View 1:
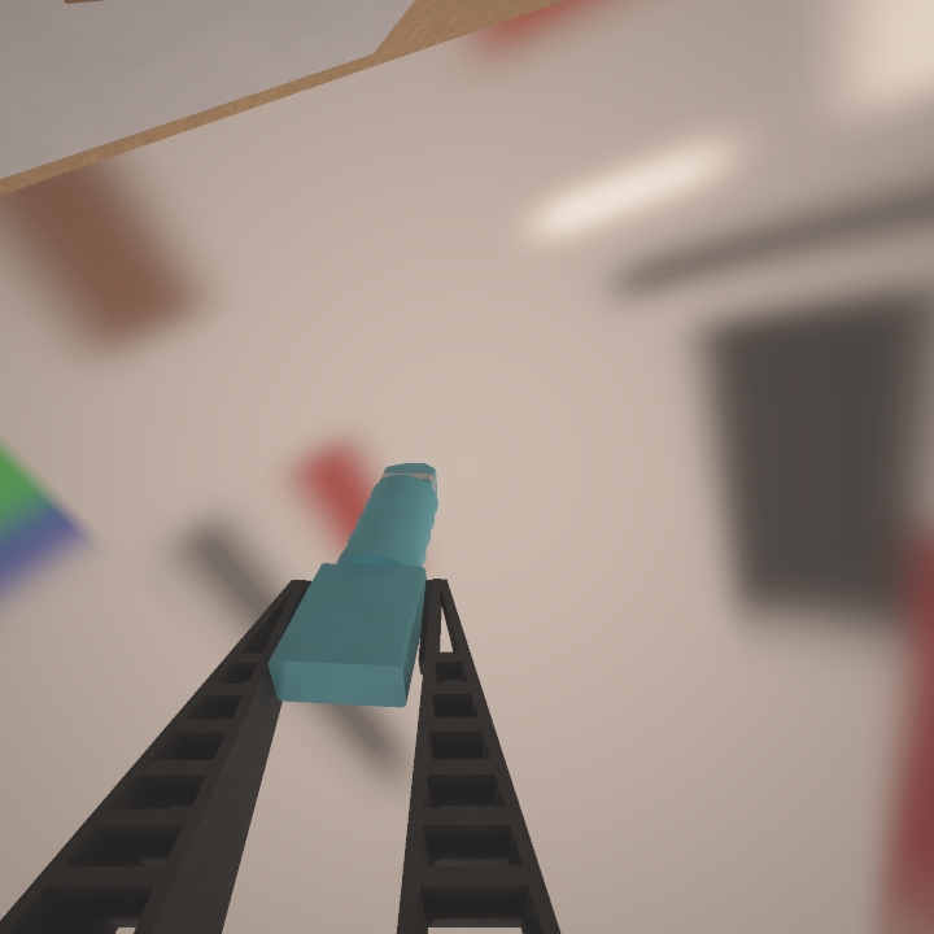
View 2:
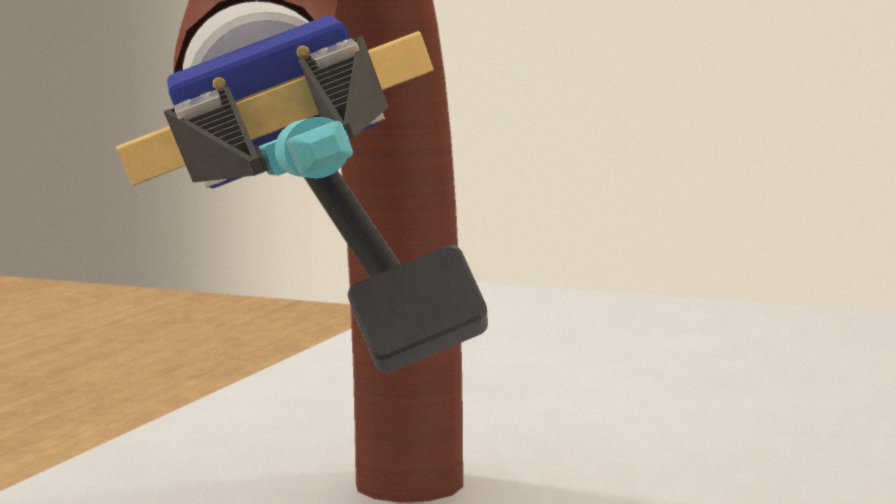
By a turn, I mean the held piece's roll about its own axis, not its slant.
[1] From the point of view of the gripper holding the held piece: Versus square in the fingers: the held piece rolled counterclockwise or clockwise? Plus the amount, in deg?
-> 0°
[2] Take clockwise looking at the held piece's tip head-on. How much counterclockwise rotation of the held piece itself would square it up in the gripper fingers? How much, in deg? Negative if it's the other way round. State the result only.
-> 0
